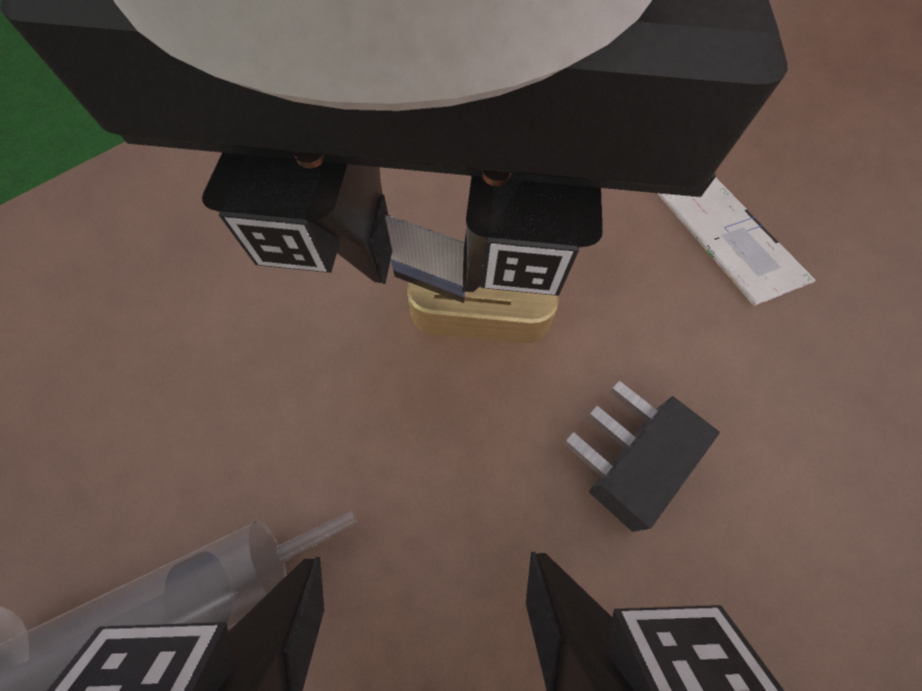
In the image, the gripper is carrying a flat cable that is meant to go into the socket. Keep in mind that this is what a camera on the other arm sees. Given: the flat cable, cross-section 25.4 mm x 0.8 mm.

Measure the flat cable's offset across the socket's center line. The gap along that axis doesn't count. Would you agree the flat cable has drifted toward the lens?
No
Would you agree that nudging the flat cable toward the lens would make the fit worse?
No
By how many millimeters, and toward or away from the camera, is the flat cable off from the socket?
2 mm away from the camera.
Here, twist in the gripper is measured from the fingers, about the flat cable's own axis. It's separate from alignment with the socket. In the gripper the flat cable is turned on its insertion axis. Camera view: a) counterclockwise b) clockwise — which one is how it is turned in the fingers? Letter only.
b
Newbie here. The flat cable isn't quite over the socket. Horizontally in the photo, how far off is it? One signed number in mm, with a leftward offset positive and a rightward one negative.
+14 mm
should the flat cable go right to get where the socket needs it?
yes
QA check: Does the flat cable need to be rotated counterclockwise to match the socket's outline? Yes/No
Yes
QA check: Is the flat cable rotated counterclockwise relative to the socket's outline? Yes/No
No
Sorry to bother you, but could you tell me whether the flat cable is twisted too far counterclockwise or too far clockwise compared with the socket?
Clockwise
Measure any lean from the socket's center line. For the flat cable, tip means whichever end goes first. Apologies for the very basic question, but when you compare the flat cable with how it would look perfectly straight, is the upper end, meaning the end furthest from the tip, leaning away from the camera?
No
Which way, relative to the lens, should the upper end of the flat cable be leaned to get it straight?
Away from the lens
